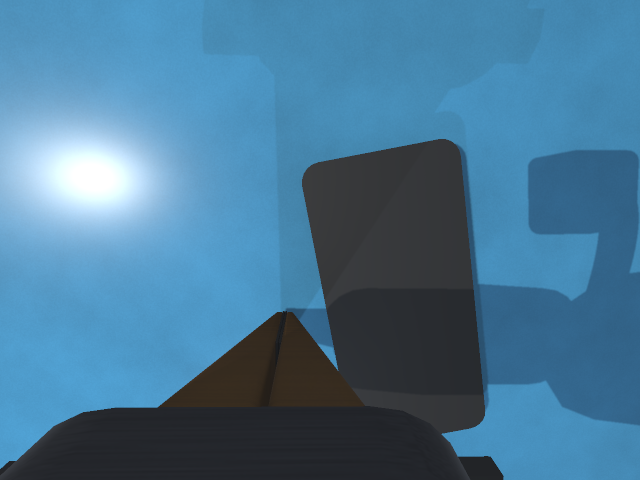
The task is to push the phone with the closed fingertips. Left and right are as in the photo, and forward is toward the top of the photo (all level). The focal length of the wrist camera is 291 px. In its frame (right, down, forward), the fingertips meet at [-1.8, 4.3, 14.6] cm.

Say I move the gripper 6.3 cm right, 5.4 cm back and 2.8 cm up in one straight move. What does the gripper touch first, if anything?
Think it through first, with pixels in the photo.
Path of the gripper's tip: [285, 325] to [422, 464]
Height above the table: 0.4 cm to 3.2 cm
Nothing is in the way.
Answer: Nothing
